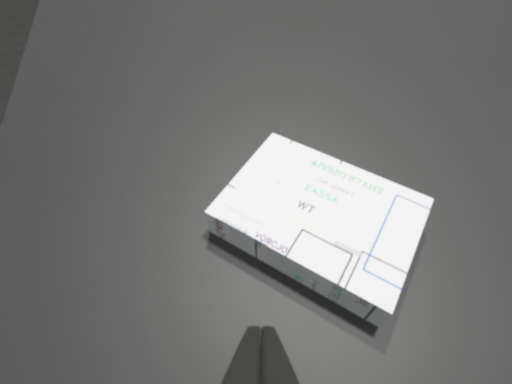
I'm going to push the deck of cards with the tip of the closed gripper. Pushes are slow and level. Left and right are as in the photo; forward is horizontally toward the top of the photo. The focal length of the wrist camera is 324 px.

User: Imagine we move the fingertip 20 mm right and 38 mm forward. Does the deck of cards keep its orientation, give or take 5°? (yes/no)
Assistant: yes
